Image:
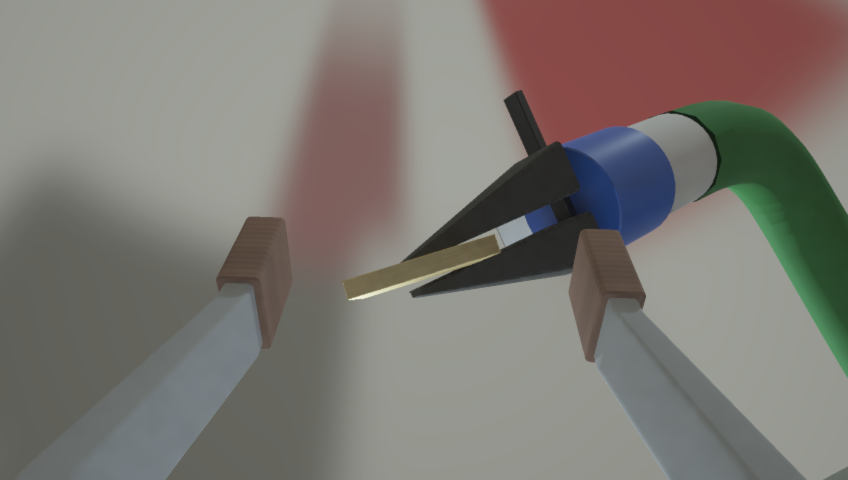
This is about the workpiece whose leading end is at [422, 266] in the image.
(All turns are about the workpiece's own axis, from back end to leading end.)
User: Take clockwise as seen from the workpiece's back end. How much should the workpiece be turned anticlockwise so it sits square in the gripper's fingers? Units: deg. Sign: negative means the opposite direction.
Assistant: -7

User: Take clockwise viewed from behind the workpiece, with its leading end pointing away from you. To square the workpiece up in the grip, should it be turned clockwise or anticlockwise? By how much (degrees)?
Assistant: Clockwise, 7°

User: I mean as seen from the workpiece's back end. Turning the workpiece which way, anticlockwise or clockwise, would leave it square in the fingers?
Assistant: Clockwise
